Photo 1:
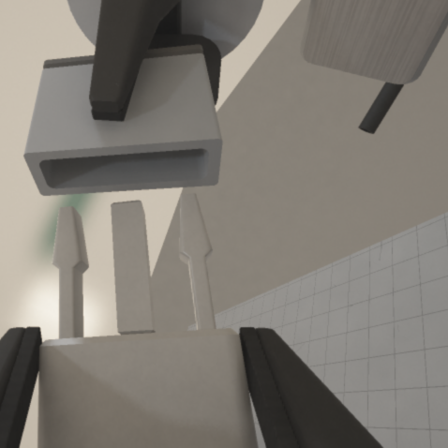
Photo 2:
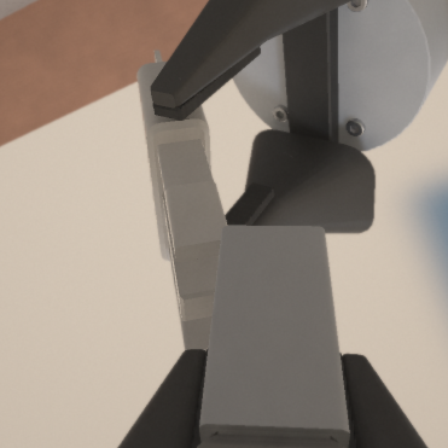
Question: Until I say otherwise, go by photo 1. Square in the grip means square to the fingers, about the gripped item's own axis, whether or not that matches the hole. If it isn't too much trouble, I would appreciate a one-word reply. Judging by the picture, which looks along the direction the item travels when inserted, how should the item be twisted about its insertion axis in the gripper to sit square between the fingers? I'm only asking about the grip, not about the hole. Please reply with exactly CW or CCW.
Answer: CW
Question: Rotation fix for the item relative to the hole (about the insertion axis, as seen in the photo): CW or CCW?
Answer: CW
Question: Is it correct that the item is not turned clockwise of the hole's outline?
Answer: Yes
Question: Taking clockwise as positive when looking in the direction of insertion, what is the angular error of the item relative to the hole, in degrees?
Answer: -2°
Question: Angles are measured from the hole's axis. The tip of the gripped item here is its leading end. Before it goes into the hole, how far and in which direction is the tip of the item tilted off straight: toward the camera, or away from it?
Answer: 16° toward the camera
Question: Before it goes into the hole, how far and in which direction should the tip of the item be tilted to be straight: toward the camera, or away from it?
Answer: 16° away from the camera
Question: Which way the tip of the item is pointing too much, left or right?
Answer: It points too much to the left.
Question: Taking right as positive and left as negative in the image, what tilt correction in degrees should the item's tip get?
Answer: 4°
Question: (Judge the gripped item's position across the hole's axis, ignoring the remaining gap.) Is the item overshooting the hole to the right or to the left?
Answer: right
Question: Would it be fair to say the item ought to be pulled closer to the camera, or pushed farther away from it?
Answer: pulled
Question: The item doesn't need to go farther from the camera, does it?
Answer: No, it doesn't.
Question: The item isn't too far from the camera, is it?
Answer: Yes, it is.
